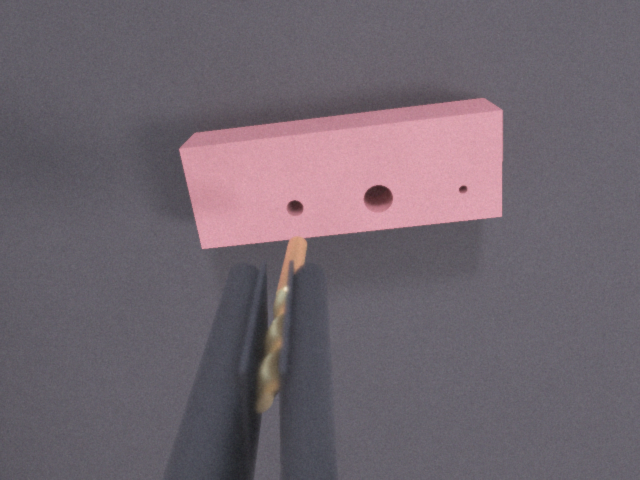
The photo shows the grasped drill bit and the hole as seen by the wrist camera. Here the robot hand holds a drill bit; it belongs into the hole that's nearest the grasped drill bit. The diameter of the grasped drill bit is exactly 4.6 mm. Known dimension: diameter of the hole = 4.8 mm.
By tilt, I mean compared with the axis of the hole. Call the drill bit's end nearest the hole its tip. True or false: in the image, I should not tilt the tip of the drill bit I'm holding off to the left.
False
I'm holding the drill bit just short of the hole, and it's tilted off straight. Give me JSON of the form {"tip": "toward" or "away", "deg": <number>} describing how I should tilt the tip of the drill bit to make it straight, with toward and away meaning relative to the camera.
{"tip": "away", "deg": 2.9}
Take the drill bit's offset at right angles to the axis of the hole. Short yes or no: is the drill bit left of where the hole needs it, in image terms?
No
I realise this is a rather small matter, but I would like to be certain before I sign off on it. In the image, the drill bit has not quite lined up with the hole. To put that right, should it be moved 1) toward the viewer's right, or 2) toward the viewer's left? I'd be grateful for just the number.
2
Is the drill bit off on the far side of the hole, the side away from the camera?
Yes
